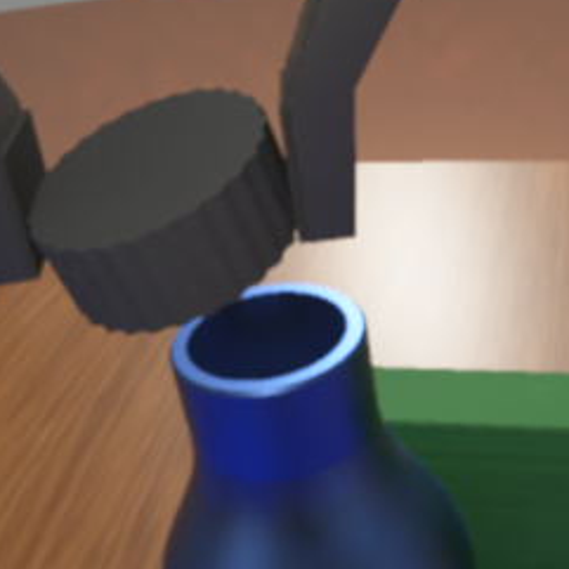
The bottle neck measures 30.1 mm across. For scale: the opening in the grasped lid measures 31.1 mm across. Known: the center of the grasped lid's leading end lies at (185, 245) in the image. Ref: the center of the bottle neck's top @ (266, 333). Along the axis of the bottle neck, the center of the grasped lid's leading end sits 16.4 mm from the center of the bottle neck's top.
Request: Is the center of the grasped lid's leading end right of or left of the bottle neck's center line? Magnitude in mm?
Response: Left, 8.7 mm
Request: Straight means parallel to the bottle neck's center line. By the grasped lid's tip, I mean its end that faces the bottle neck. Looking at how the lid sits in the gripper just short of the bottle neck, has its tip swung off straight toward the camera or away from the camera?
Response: Its tip has swung 8° away from the camera.
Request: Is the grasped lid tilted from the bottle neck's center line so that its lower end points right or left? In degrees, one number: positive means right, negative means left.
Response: +12
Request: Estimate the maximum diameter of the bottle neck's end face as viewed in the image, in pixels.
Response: 193 px
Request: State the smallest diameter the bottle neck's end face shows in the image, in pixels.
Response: 101 px
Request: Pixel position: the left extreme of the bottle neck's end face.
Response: (172, 354)
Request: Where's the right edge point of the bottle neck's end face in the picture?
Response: (360, 312)
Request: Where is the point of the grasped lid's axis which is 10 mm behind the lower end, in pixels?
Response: (157, 190)
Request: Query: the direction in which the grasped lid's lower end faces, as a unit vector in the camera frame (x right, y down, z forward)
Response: [0.29, 0.70, 0.66]
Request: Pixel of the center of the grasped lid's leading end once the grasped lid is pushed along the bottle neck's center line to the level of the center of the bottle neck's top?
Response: (208, 341)
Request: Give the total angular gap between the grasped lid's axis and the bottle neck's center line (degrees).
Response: 15 degrees
